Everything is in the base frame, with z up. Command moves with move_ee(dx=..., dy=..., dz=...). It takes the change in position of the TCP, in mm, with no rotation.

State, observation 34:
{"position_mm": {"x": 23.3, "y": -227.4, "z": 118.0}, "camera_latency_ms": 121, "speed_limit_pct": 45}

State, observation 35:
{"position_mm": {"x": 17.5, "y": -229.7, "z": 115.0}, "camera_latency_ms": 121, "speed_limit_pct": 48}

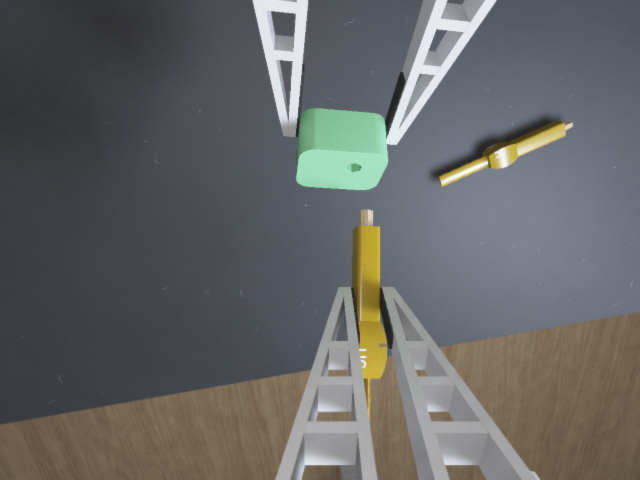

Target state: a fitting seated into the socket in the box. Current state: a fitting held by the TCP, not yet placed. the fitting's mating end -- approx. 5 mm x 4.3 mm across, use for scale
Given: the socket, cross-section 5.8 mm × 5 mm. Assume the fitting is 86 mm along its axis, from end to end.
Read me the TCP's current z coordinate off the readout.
115.0
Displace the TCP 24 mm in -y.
move_ee(dx=0.0, dy=-24.0, dz=0.0)
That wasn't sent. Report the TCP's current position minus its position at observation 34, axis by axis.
{"x": -5.8, "y": -2.3, "z": -3.0}
